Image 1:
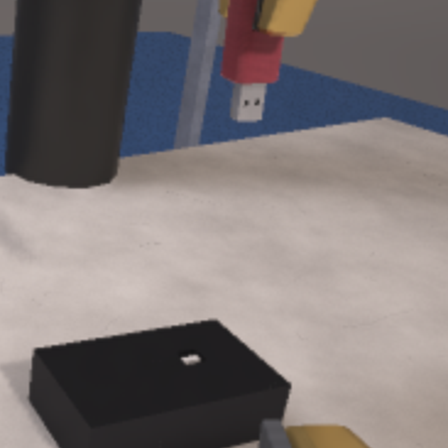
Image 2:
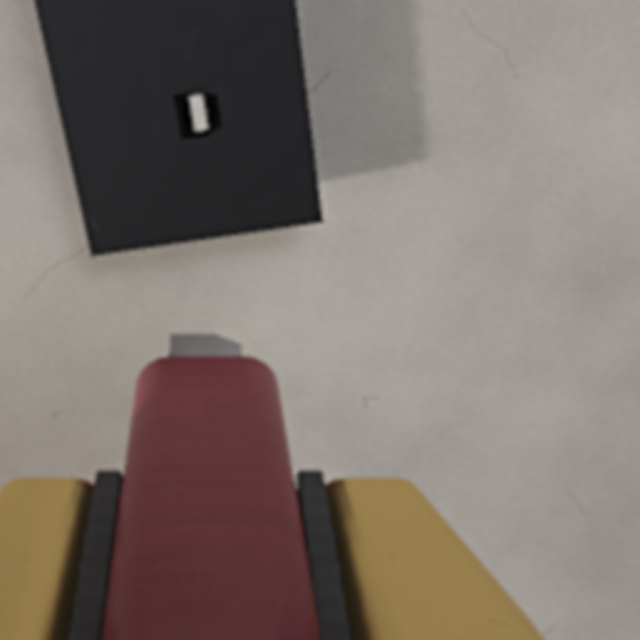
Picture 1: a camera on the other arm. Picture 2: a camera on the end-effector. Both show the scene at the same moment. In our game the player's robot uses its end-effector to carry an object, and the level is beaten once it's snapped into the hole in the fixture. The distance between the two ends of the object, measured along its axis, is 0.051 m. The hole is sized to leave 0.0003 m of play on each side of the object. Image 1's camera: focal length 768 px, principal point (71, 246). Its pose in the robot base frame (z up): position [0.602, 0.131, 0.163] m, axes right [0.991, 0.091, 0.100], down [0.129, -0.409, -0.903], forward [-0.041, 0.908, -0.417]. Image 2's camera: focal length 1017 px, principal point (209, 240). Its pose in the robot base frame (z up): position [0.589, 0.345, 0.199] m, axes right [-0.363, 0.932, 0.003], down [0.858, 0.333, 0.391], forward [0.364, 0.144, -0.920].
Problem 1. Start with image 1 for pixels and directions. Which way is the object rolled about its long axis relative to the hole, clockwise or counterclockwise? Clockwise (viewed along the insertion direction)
clockwise

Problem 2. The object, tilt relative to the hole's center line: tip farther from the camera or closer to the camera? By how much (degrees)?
2° farther

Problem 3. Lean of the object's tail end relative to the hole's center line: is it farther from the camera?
no

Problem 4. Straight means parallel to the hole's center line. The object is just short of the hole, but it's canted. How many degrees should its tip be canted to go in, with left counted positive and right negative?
+4°

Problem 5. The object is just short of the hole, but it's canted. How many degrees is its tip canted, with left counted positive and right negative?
-4°

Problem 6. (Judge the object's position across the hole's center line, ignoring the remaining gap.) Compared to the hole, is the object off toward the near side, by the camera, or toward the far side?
Toward the far side, 3 mm.
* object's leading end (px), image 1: (243, 117)
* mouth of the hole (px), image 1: (190, 356)
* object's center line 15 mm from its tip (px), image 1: (250, 68)
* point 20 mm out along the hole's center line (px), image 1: (200, 306)
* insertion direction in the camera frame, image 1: [-0.10, 0.90, 0.42]
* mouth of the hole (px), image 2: (198, 114)
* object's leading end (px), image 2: (205, 367)
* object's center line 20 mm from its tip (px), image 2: (207, 470)
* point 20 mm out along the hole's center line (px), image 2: (197, 148)
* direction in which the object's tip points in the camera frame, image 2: [-0.01, -0.32, 0.95]
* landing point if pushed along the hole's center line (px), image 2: (206, 130)
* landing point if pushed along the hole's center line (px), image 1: (196, 353)
